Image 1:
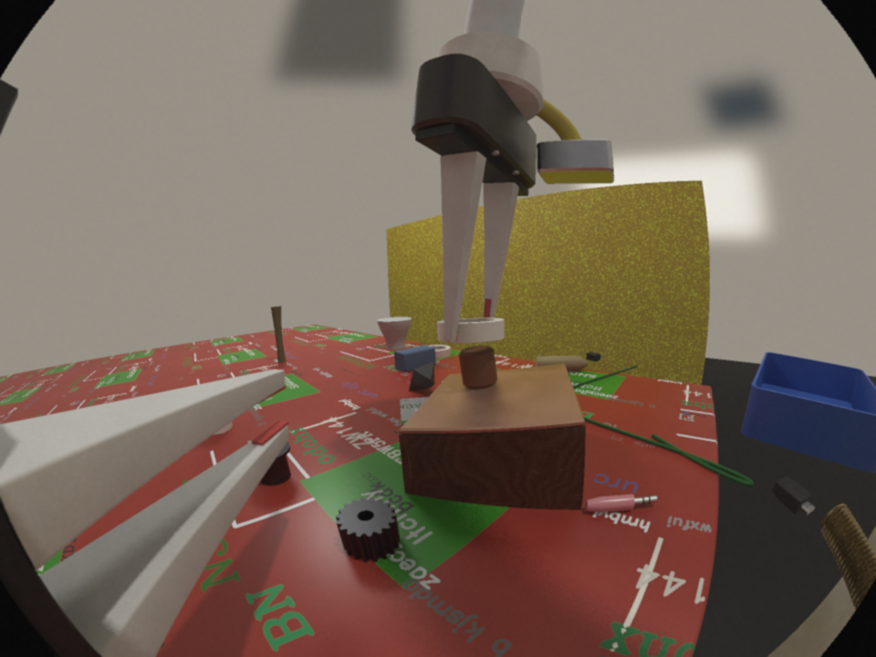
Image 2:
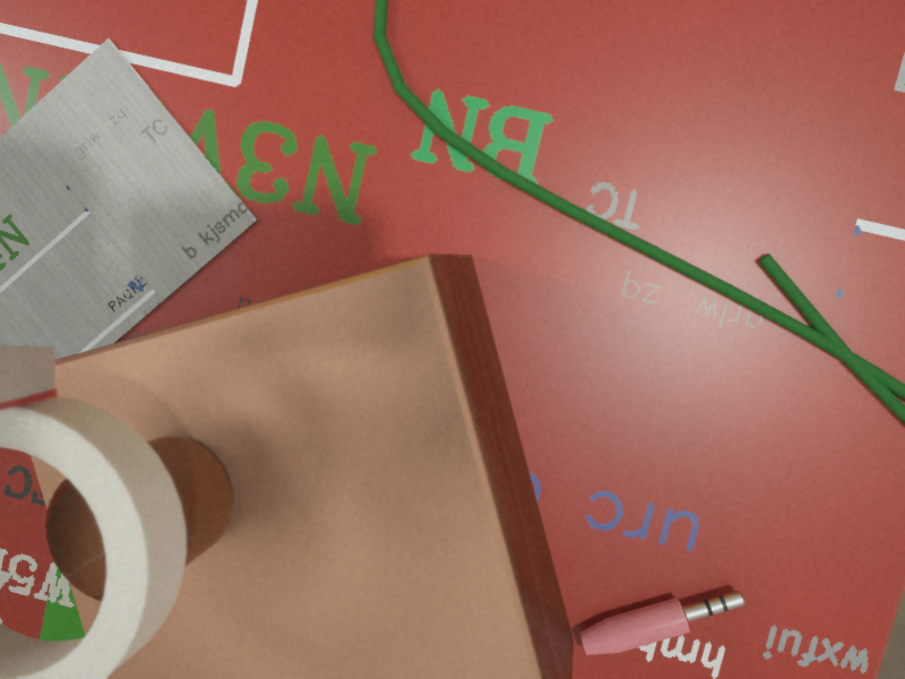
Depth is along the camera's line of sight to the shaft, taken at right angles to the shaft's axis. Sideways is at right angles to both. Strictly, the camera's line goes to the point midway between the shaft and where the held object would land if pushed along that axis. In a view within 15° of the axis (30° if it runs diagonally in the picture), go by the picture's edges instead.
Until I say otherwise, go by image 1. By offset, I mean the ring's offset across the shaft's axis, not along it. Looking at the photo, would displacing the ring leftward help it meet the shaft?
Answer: No
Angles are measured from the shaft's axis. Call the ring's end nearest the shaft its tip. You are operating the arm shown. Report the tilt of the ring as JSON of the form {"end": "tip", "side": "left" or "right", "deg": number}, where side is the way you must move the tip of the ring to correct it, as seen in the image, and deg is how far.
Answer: {"end": "tip", "side": "right", "deg": 6}
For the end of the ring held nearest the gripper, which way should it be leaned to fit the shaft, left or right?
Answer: left
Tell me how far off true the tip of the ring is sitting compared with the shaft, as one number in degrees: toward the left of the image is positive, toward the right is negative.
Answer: 6°
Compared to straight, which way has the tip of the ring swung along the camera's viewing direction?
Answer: Toward the camera
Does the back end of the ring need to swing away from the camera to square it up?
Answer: No
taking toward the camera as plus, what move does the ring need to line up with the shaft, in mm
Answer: +4 mm
